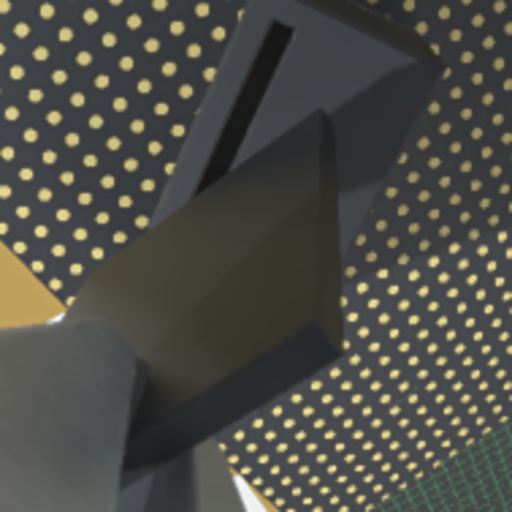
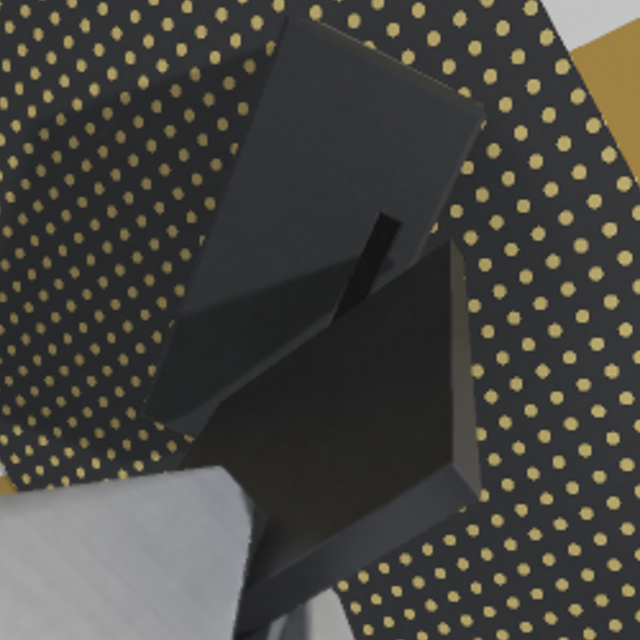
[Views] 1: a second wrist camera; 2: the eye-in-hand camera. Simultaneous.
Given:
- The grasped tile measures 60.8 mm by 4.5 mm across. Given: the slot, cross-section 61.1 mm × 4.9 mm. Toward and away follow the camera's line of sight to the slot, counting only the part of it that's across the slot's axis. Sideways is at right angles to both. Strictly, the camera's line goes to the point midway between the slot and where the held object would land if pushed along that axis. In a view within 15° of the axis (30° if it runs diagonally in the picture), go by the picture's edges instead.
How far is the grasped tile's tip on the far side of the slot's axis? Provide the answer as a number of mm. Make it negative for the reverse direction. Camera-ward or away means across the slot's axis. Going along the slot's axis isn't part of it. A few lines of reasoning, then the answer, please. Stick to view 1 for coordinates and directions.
View 1: tip at (206, 201), slot at (225, 153)
View 2: tip at (336, 332), slot at (333, 343)
Let g be the gap along the axis, d the offset away from view 1's camera, and s the offset to the right in view 1
s ≈ 0.4 mm
In view 1 it looks 10.5 mm out along the axis: 0.29 g + 0.96 d = 10.5
In view 2 it looks -2.2 mm out along the axis: 0.34 g - 0.94 d - 0.02 s = -2.2
Solving: g = 13.0 mm, d = 7.0 mm
Answer: 7.0

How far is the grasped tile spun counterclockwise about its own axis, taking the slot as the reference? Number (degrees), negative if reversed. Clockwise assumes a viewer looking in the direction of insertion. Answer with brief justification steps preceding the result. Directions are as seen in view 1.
Across its tip, its midline runs from (199, 193) to (213, 210)
Matched to the slot, that would run from (196, 197) to (216, 206)
So it's rolled about 29° clockwise
Answer: -29
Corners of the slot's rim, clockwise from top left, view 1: (274, 19), (295, 29), (182, 275), (162, 266)
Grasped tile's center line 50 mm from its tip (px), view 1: (162, 306)
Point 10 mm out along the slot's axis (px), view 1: (219, 166)
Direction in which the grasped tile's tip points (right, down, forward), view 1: [0.04, -0.36, 0.93]
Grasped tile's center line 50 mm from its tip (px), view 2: (294, 439)
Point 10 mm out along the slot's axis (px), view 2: (327, 358)
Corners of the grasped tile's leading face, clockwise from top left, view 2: (220, 402), (450, 238), (463, 256), (233, 417)
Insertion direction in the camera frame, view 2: [0.05, -0.38, 0.92]
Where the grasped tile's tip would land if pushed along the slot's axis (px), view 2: (343, 314)
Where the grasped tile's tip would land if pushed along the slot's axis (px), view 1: (214, 182)
